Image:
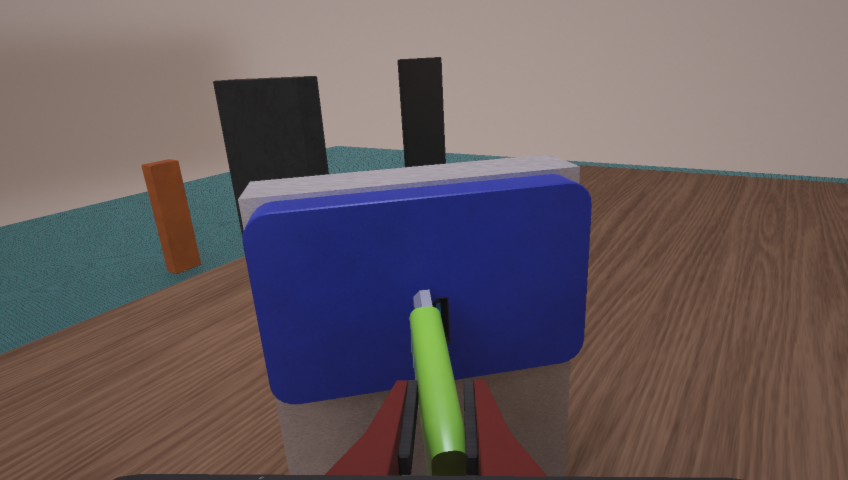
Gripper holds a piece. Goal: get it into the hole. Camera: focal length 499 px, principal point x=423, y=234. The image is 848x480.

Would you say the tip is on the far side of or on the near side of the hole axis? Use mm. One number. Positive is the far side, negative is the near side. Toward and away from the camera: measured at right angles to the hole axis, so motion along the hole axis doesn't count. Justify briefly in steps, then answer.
Tip at x=421, y=309, hole at x=439, y=321
Gap along the axis ≈ 2.6 mm
Pushed straight in, it lands at x=420, y=305
Its miss has a component of 22.7 px to the near side
Scale that way ≈ 3.02 px/mm
Offset = 22.7 / 3.02 = 7.5 mm
=> -7.5

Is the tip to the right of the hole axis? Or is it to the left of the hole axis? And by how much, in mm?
3.4 mm left

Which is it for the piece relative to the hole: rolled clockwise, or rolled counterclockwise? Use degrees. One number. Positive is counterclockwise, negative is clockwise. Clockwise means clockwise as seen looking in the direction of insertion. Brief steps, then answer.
Across its tip, its midline runs from x=413, y=310 to x=429, y=308
Matched to the hole, that would run from x=413, y=309 to x=429, y=308
So it's rolled about 0°
=> 0

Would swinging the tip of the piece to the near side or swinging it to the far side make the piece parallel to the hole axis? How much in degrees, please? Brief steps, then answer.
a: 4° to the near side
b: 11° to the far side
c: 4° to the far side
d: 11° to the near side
Tip at x=421, y=309
50 mm back along its center line: x=449, y=474
If it were straight, that would be at x=467, y=430
The difference has a component of 39.3 px to the far side
At about 4.01 px/mm, that's 39.3 / 4.01 = 9.8 mm
Its tail end leans asin(9.8 / 50) = 11° that way, so its tip points to the near side
=> b

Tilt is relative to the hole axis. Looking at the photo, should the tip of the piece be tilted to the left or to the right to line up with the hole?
To the left.

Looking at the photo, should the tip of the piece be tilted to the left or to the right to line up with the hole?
To the left.
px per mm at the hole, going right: 3.4
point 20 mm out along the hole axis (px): x=455, y=359
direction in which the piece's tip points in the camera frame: [-0.11, -0.53, 0.84]
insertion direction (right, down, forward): [-0.17, -0.32, 0.93]
